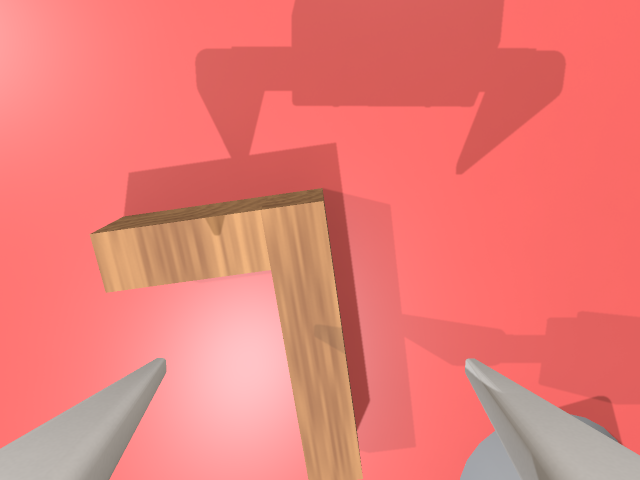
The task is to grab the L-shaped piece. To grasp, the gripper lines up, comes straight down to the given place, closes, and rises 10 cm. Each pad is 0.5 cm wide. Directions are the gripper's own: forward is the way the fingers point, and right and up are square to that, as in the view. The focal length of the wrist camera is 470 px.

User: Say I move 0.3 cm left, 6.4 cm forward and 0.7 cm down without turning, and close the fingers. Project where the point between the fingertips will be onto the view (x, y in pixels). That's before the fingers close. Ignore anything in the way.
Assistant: (308, 302)

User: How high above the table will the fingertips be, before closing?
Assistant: 1.4 cm

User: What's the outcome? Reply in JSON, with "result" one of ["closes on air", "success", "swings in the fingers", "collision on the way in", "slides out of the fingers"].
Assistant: {"result": "success"}

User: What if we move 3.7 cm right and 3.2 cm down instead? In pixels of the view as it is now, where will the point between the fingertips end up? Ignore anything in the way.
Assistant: (438, 460)

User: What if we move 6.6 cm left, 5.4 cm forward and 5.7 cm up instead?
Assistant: (133, 144)

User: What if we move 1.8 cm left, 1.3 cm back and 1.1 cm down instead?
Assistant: (247, 429)

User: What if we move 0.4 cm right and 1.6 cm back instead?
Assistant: (333, 399)

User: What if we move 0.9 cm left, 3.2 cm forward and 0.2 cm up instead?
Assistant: (291, 312)

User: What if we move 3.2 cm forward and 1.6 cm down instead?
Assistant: (316, 361)

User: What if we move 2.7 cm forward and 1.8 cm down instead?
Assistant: (316, 373)

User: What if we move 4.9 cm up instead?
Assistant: (316, 193)
